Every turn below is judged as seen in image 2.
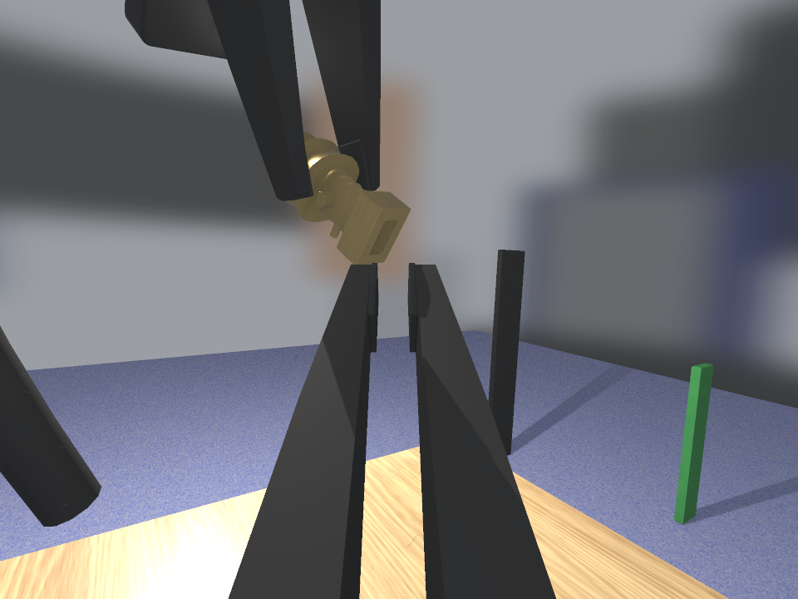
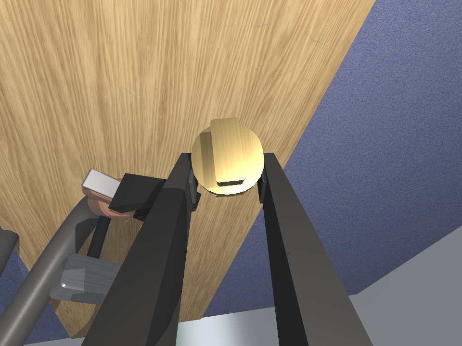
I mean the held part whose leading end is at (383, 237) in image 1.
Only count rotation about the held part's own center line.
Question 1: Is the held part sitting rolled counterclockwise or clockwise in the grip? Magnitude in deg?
counterclockwise, 6 degrees
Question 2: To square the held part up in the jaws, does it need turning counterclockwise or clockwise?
clockwise
